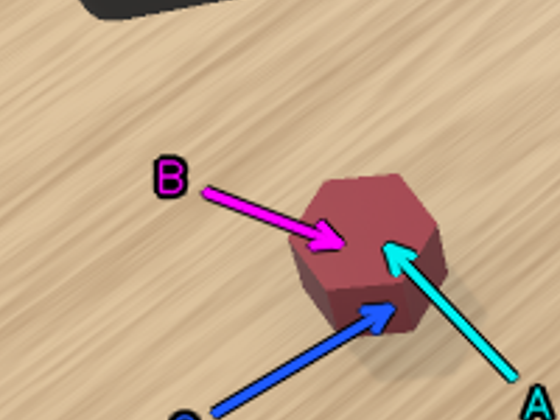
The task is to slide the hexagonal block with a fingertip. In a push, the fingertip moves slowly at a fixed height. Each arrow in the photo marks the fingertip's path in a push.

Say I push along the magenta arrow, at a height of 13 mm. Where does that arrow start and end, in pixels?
From [207, 192] to [337, 243]

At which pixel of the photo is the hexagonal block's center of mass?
[369, 256]

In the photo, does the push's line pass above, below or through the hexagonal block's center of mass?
Through it

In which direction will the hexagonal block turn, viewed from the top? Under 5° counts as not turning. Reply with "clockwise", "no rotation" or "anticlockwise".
no rotation
